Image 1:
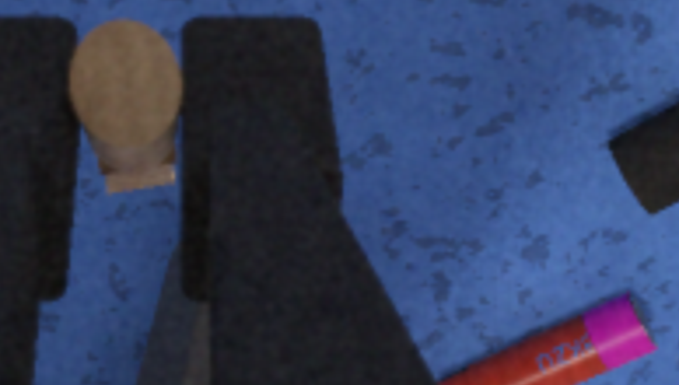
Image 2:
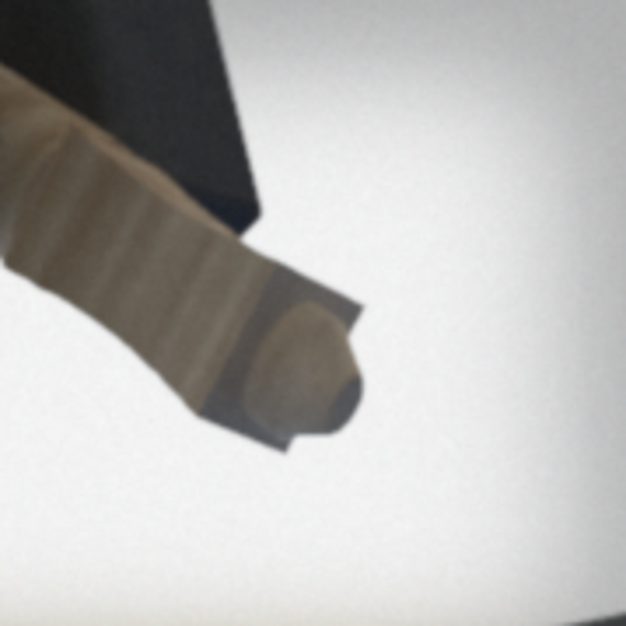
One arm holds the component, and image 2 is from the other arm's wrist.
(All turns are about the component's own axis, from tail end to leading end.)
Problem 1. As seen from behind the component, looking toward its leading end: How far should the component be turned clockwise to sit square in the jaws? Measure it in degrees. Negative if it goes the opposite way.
+10
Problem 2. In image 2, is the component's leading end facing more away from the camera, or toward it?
Toward
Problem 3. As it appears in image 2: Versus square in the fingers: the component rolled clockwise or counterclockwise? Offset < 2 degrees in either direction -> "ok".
Clockwise
